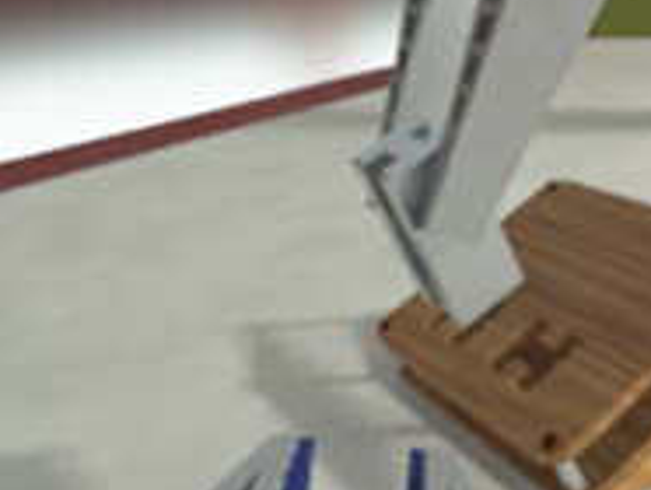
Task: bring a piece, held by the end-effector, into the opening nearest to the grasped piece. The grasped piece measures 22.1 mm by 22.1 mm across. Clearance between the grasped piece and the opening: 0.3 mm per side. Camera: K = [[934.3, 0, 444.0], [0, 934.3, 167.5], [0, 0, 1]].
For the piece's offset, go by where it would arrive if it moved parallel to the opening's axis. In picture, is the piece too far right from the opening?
No
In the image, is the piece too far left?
Yes
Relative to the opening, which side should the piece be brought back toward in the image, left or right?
Right
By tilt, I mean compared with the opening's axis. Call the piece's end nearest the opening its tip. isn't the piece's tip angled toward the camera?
no
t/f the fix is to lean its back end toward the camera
false
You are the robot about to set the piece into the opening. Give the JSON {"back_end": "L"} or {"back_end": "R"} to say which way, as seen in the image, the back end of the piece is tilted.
{"back_end": "R"}
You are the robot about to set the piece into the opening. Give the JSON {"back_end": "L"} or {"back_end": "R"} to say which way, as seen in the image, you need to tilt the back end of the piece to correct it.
{"back_end": "L"}
